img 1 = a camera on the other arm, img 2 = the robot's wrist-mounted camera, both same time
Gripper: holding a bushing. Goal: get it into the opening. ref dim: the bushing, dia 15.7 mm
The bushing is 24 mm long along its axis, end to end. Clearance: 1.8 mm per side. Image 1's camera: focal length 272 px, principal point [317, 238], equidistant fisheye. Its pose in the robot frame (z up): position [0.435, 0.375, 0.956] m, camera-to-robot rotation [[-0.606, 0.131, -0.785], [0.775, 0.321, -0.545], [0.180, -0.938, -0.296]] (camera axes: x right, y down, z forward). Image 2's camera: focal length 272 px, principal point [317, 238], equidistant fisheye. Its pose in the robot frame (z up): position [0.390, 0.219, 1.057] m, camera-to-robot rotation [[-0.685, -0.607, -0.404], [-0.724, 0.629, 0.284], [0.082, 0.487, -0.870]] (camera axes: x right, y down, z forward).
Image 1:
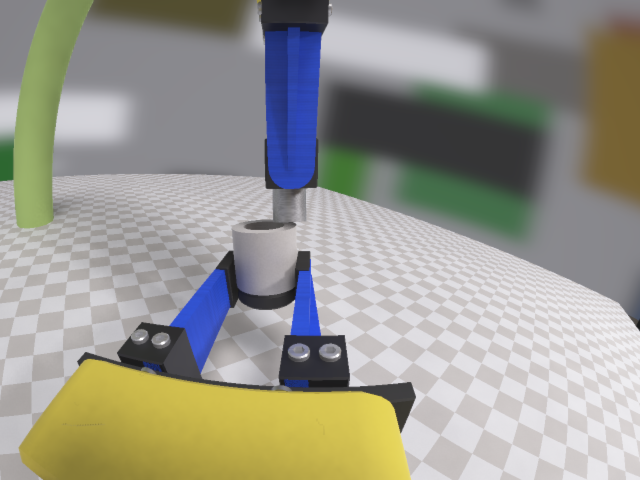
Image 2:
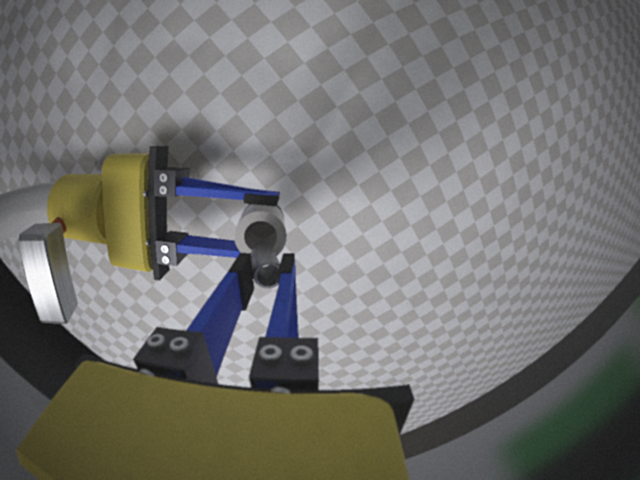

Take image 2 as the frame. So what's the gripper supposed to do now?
Swing the bushing's back end 9° left, pivoting on its tip. Shift the bushing 2 mm left and 12 mm closer to the camera. Then slide it straight in.
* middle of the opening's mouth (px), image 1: [263, 225]
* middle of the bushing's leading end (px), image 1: [289, 221]
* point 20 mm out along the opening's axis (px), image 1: [262, 182]
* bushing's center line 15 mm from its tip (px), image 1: [289, 189]
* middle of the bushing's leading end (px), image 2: [262, 257]
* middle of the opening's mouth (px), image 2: [260, 237]
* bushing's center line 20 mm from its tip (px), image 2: [267, 272]
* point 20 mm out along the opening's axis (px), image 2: [258, 249]
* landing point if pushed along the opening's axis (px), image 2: [262, 256]
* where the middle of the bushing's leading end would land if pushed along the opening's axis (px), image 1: [289, 224]
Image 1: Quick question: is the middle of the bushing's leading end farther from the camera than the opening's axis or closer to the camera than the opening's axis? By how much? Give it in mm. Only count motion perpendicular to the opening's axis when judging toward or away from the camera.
0 mm
